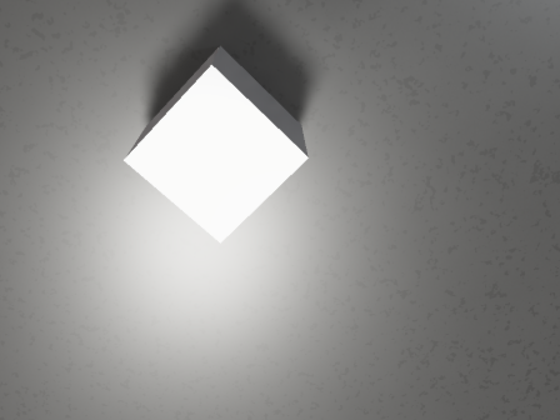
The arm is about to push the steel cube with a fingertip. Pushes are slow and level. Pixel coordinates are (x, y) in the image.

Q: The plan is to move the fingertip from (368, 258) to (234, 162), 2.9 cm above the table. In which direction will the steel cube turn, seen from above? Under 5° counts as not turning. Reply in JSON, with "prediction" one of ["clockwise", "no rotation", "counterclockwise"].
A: {"prediction": "no rotation"}
